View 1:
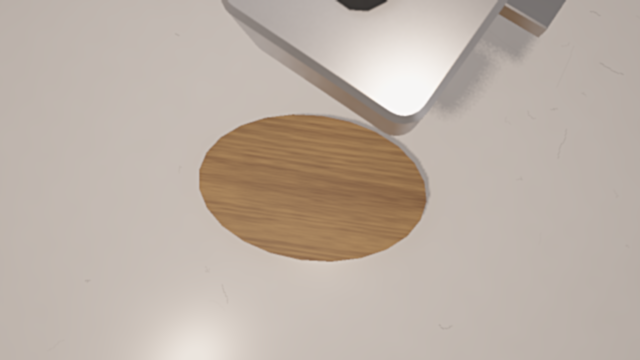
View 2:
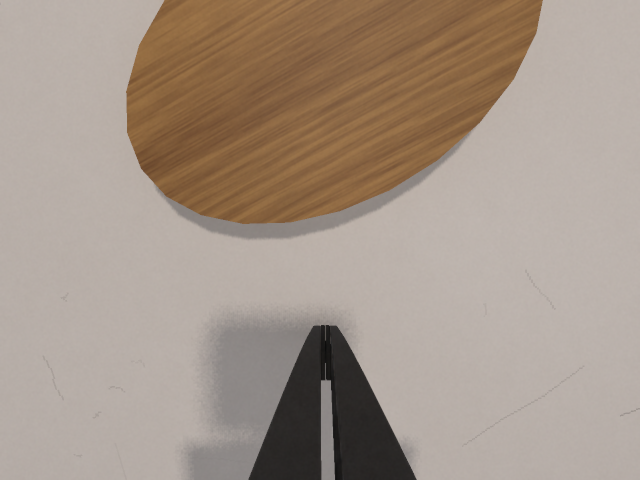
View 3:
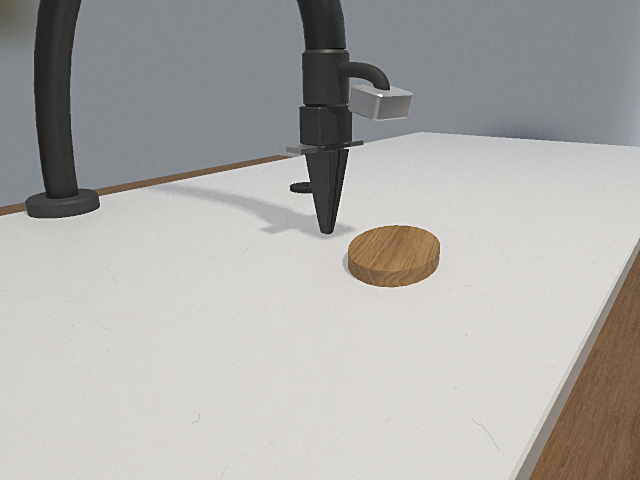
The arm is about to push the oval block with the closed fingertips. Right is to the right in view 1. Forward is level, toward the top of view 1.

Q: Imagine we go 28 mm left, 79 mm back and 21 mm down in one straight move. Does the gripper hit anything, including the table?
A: Yes.
